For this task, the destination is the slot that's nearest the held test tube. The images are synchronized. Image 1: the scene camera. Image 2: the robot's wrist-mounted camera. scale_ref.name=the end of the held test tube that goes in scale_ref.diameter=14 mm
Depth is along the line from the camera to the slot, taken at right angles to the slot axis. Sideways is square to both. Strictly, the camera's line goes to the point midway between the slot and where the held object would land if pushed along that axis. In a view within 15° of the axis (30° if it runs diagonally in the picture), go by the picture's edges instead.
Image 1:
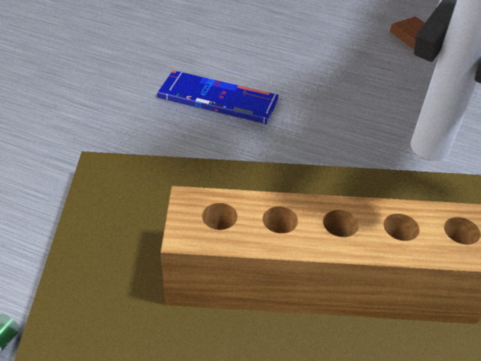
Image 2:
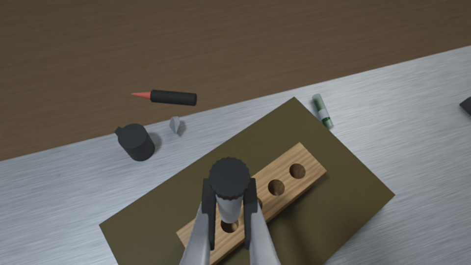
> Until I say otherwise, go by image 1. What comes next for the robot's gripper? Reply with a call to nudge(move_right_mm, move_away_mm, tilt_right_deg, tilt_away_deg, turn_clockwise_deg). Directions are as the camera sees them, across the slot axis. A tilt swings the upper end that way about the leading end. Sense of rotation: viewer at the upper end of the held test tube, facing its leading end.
nudge(0.0, -0.1, 0, 0, 0)
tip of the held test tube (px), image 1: [429, 149]
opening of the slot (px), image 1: [401, 226]
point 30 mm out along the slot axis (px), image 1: [419, 176]
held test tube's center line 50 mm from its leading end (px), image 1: [472, 28]
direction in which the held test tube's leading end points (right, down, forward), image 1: [-0.04, 0.69, 0.72]
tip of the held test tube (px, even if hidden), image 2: [229, 212]
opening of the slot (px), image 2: [229, 223]
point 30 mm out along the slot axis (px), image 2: [229, 216]
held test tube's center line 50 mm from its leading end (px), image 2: [229, 192]
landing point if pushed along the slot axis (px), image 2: [229, 223]
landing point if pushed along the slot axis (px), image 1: [401, 226]
